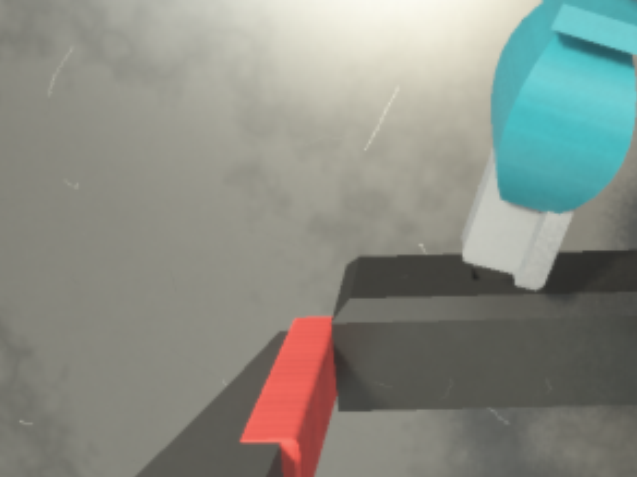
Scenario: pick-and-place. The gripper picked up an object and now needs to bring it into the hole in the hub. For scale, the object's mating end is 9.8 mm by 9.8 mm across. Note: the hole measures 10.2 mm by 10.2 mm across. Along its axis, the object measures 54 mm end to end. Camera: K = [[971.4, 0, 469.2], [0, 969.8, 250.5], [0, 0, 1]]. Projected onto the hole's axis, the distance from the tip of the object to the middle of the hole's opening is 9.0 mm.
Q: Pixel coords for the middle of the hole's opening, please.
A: (509, 271)
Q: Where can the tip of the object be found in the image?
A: (498, 262)
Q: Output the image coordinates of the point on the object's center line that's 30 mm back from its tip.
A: (586, 29)
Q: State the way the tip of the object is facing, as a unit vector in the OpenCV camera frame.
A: [-0.30, 0.83, 0.48]
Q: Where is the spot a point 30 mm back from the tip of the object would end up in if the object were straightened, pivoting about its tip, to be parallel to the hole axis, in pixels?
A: (495, 8)
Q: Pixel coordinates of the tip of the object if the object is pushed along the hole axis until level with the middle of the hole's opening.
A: (498, 328)
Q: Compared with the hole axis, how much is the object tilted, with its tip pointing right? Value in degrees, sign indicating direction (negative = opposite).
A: -19
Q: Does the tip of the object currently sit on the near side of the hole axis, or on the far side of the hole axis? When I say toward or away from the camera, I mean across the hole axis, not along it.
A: near side
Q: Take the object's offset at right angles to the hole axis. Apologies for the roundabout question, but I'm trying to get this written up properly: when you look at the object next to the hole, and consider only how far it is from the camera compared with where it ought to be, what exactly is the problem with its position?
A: It's too close to the camera
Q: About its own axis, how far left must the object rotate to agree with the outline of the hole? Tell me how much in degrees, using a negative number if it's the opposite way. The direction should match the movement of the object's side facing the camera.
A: +2
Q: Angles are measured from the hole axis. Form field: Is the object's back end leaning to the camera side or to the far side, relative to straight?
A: The back end leans 7° to the camera side.
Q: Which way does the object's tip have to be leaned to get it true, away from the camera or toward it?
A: Toward
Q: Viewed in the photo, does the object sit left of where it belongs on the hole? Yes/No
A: Yes
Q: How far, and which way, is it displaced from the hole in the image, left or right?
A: 1.4 mm left
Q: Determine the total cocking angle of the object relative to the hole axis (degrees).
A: 20 deg
